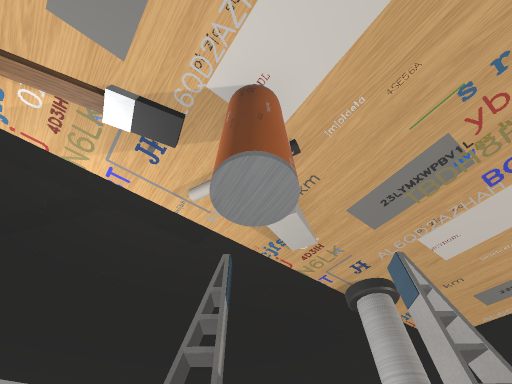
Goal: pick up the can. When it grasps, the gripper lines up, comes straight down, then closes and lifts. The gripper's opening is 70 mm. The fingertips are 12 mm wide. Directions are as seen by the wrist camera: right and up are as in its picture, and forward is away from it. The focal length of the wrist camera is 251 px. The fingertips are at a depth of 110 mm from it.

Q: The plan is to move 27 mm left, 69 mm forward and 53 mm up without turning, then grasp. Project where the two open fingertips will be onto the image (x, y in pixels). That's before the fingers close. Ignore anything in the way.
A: (202, 160) and (300, 159)

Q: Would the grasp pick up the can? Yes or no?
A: Yes
